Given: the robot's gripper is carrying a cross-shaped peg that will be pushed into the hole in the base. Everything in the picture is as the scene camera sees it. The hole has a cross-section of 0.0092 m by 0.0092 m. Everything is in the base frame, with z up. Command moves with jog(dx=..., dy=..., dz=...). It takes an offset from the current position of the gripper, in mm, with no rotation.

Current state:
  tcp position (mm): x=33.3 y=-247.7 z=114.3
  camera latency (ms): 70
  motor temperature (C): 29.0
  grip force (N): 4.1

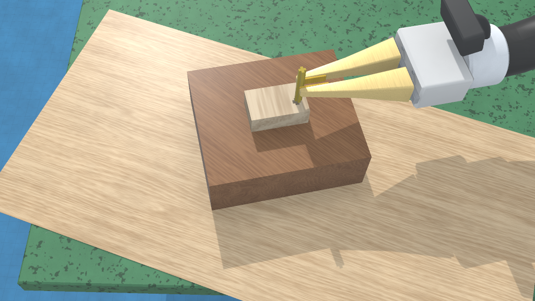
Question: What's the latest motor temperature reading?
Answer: 29.0 C
